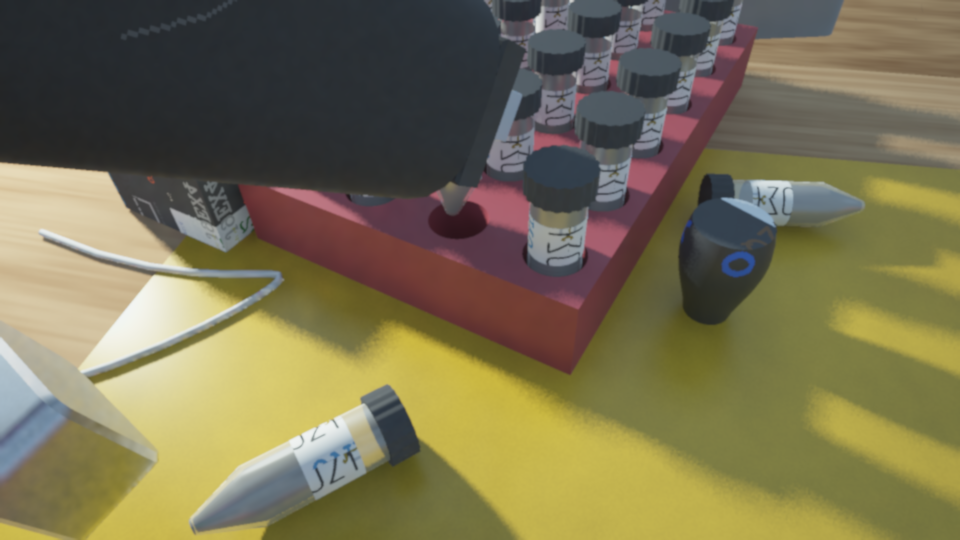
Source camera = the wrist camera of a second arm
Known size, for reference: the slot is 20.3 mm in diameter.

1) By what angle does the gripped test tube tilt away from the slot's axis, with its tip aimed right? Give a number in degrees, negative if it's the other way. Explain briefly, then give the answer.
Tip at [452, 211]
10 mm back along its center line: [454, 186]
If it were straight, that would be at [450, 186]
The difference has a component of 3.7 px right
At about 3.15 px/mm, that's 3.7 / 3.15 = 1.2 mm
Its upper end leans asin(1.2 / 10) = 7° that way, so its tip points left
=> -7
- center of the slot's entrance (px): [458, 219]
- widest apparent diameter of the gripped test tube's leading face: 13 px
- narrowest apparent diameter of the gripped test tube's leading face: 8 px
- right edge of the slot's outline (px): [489, 216]
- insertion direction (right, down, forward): [0.03, 0.72, 0.70]
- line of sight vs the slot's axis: 51°
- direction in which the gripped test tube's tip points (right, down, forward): [-0.09, 0.72, 0.69]
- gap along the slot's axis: 2.2 mm
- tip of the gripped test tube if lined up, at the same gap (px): [458, 213]
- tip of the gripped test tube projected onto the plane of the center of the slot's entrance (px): [452, 216]
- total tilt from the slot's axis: 7°
